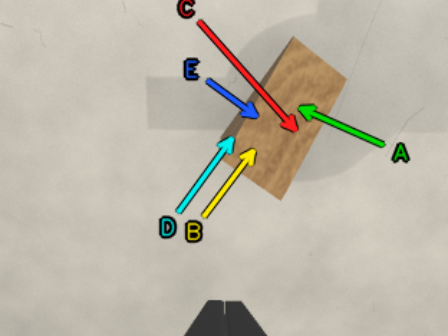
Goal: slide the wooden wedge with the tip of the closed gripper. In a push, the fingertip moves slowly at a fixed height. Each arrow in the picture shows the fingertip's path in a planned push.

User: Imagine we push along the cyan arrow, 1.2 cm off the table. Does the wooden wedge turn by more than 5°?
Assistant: Yes
